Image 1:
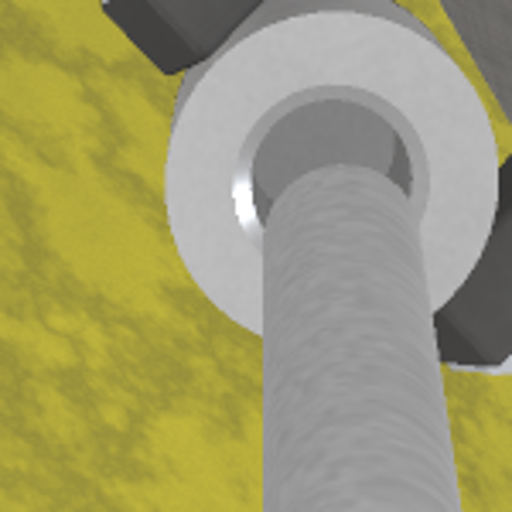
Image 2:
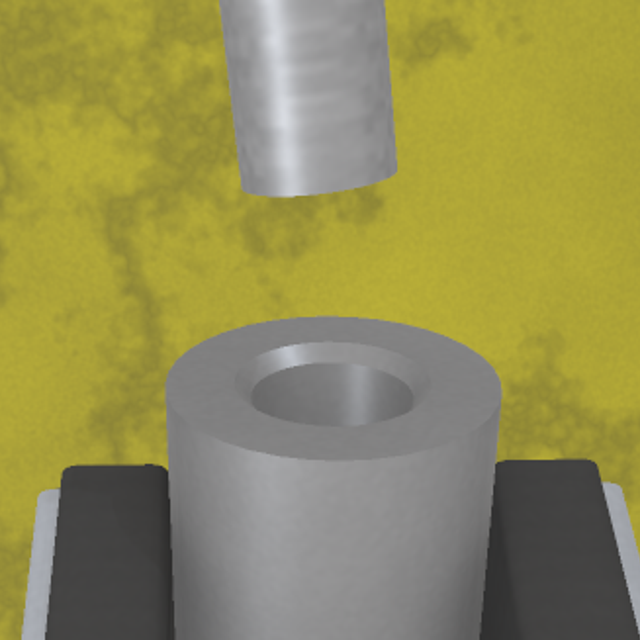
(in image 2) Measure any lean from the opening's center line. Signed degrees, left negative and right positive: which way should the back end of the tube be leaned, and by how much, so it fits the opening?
+7°
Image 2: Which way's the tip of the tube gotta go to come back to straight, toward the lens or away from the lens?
Away
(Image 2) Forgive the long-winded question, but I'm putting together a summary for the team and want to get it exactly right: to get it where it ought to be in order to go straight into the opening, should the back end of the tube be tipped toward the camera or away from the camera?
Toward
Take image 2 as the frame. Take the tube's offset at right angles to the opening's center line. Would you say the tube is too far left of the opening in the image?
Yes
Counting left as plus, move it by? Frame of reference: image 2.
-1.3 mm
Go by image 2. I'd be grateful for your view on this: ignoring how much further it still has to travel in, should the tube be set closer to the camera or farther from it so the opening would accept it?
closer
